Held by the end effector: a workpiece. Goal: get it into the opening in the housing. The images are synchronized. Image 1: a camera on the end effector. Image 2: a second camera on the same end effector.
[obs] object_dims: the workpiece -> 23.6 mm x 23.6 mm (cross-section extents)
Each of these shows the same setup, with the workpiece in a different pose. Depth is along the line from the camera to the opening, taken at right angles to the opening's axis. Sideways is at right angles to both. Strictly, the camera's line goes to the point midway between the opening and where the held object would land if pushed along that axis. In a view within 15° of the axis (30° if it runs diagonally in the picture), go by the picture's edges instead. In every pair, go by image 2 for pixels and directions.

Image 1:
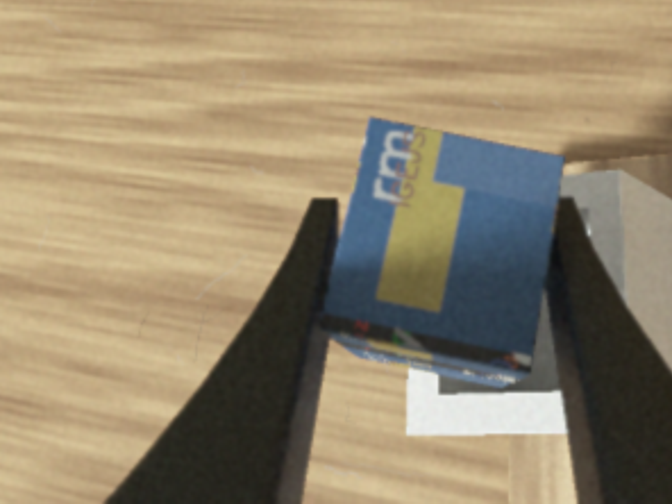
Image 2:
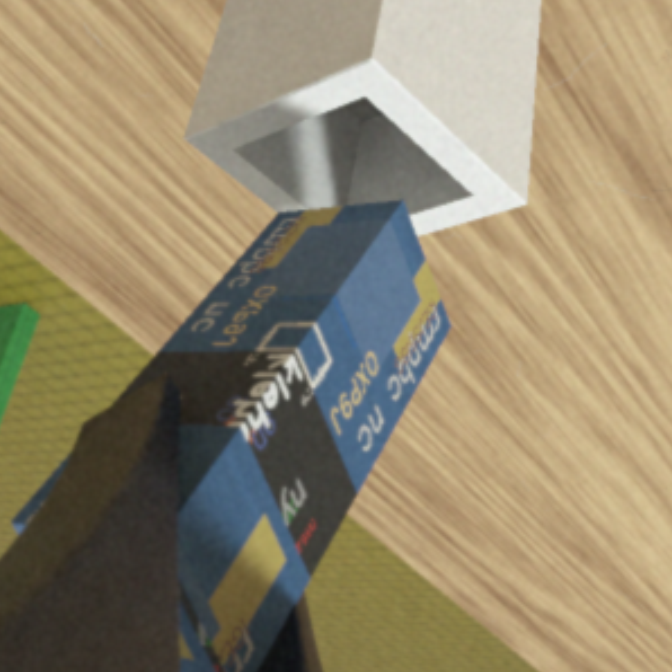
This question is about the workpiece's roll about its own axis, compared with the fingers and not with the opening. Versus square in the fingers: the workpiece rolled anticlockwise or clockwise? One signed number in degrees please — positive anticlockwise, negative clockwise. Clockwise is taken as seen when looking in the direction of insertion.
-12
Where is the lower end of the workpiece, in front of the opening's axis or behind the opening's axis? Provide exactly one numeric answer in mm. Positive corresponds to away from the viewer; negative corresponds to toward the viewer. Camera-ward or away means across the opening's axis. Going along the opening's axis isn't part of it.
4.6
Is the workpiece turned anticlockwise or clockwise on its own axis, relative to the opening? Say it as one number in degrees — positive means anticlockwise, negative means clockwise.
-12
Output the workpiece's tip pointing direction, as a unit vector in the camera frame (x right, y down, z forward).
[0.47, -0.44, 0.77]

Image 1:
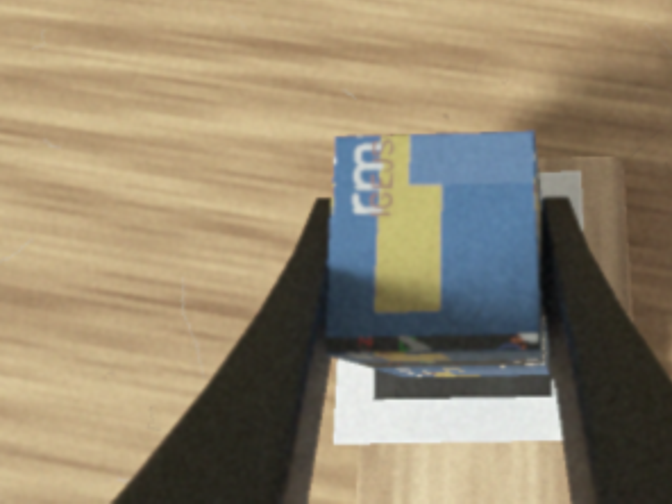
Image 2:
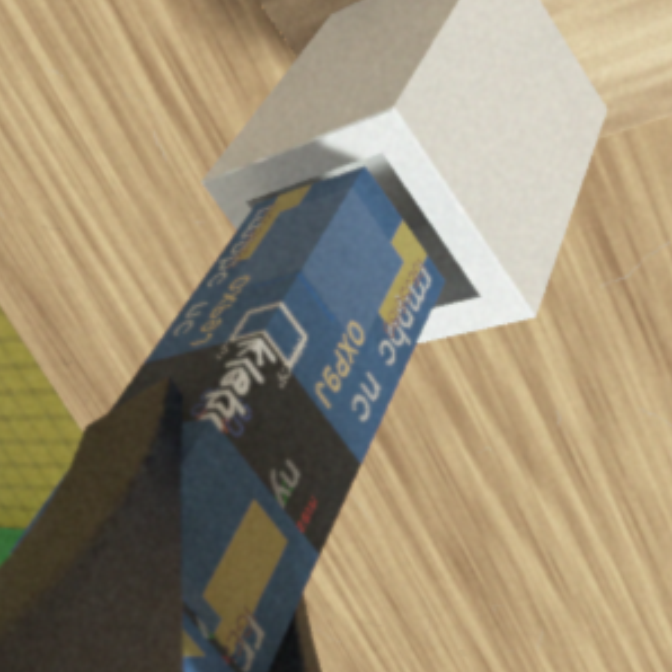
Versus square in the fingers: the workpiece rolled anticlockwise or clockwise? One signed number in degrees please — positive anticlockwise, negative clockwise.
0
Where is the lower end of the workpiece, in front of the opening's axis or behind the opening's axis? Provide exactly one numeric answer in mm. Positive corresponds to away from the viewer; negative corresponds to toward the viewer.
-1.0
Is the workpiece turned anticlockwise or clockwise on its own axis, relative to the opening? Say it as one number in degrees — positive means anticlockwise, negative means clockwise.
0
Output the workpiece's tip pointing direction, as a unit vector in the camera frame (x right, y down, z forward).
[0.42, -0.52, 0.75]

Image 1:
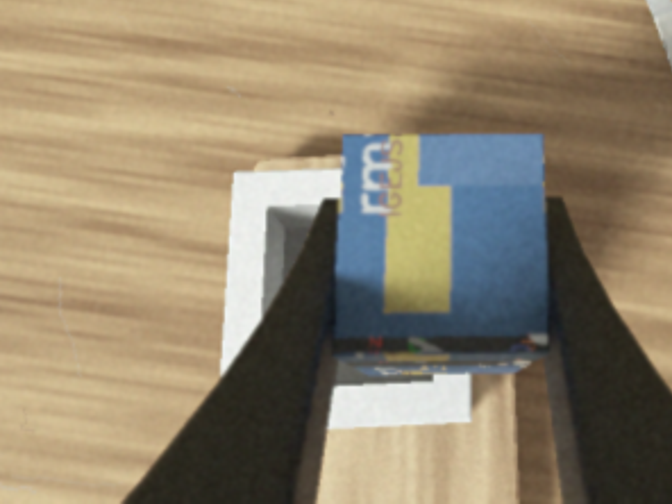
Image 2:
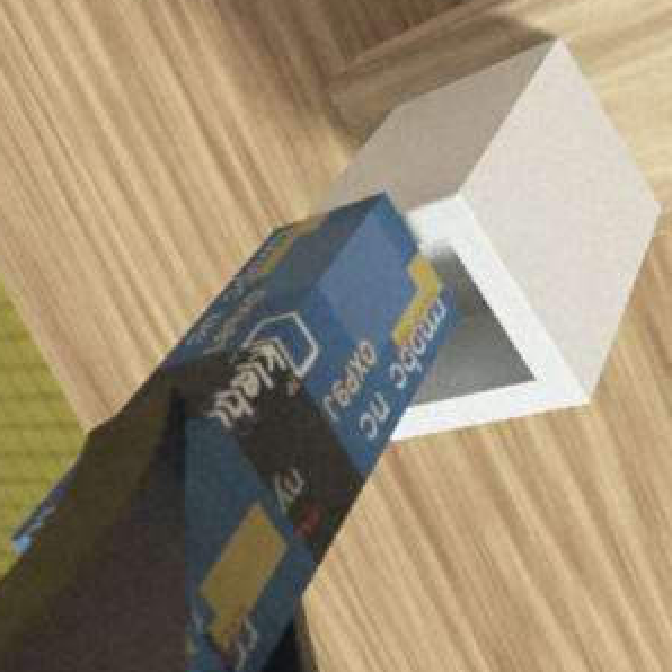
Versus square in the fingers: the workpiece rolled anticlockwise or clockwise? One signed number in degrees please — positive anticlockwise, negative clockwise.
0
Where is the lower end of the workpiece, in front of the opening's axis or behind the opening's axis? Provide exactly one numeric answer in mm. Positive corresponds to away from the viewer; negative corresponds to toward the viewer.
-10.1
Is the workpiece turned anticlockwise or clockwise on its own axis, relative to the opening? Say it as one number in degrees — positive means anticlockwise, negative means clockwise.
-2
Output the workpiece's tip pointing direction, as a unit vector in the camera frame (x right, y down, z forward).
[0.47, -0.44, 0.77]

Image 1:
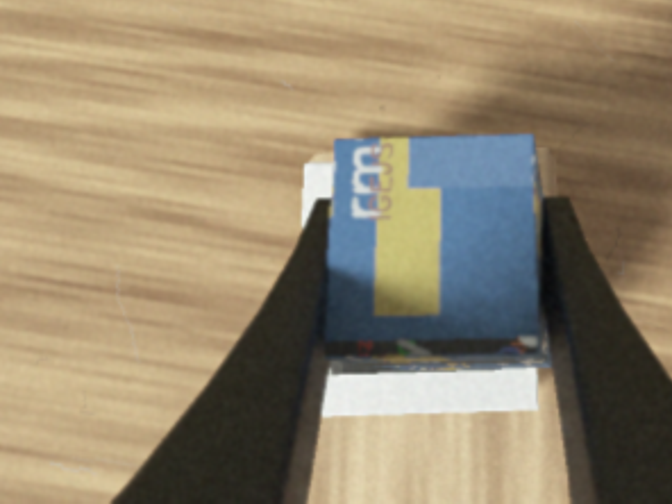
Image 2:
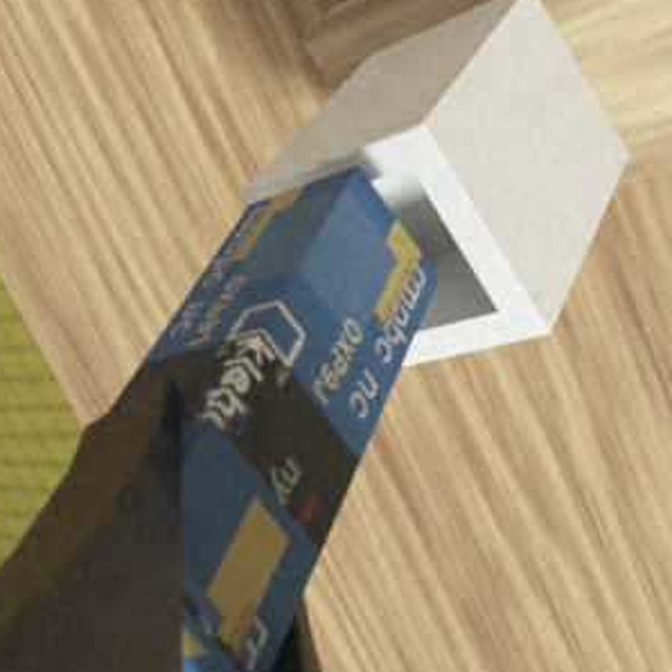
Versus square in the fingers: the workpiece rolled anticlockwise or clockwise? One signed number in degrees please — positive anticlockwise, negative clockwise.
0
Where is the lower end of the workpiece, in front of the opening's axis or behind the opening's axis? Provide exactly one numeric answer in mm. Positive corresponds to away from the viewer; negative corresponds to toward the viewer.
-7.6
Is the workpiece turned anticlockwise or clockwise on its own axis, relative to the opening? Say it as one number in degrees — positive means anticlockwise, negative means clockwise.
-1
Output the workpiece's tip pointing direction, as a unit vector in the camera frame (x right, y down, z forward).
[0.40, -0.52, 0.76]

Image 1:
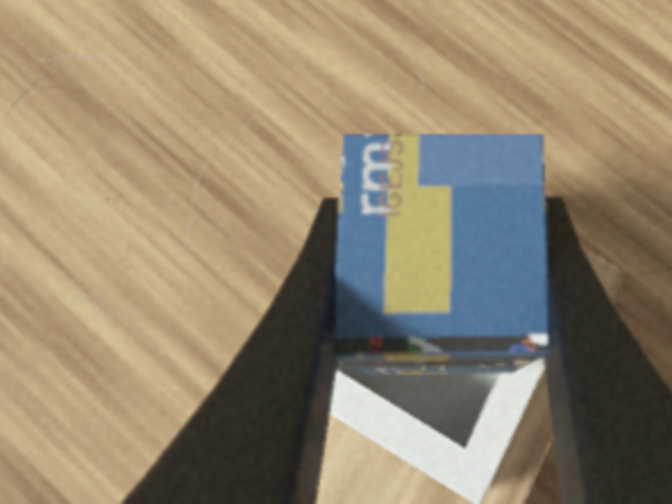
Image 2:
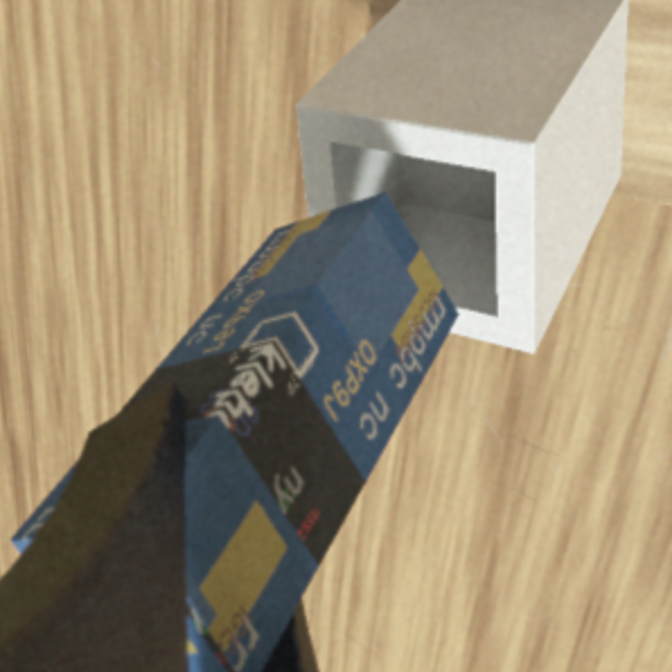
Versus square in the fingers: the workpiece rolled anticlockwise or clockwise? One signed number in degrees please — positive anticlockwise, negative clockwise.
0
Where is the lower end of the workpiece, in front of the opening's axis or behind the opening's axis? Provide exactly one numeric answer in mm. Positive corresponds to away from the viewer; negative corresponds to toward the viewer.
1.6
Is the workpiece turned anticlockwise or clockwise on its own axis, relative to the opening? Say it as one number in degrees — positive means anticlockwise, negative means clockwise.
29
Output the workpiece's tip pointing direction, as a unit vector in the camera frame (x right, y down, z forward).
[0.47, -0.44, 0.77]
